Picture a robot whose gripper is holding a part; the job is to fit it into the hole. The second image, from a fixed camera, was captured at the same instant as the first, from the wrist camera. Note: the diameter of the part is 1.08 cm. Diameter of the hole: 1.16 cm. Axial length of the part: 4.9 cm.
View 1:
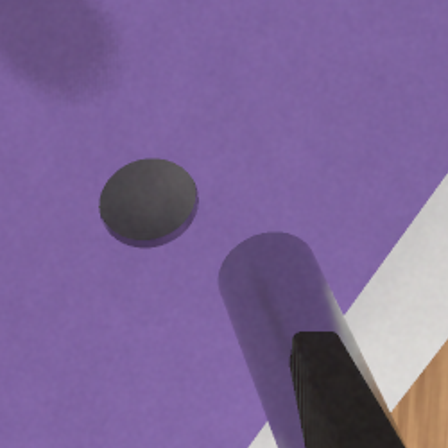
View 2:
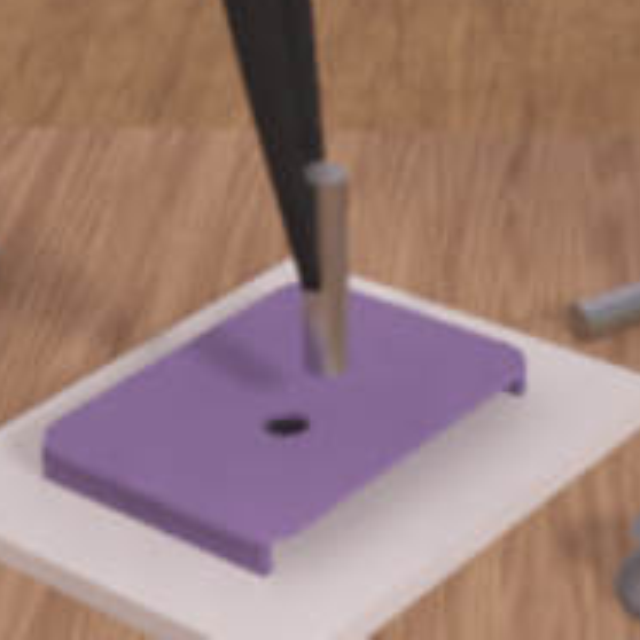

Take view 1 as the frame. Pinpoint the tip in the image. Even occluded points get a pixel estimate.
(267, 275)
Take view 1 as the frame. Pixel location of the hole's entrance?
(148, 204)
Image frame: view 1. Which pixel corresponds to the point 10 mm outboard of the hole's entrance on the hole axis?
(161, 246)
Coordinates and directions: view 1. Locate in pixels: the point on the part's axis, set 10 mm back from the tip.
(290, 328)
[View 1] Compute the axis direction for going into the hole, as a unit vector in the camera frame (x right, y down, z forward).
[-0.12, -0.56, 0.82]
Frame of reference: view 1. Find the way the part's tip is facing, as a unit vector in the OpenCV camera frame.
[-0.15, -0.59, 0.79]
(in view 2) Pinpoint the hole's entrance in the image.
(285, 423)
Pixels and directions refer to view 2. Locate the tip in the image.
(327, 364)
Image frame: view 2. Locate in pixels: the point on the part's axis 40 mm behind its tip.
(324, 209)
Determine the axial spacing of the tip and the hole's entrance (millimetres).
16.2 mm
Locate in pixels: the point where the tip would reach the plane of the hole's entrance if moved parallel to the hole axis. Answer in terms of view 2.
(330, 427)
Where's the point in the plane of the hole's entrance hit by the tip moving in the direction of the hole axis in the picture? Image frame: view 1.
(238, 204)
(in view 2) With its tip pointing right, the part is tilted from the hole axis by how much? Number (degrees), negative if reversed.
-1
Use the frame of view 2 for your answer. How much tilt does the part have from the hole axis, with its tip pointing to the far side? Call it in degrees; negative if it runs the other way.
3
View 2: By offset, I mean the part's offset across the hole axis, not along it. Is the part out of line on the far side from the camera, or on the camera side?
On the camera side, 2.8 mm.
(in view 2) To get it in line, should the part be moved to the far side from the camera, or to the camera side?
To the far side from the camera, 2.8 mm.
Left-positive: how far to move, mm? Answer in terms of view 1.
9.7 mm
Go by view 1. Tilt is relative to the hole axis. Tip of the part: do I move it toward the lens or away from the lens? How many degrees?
Away from the lens, 3°
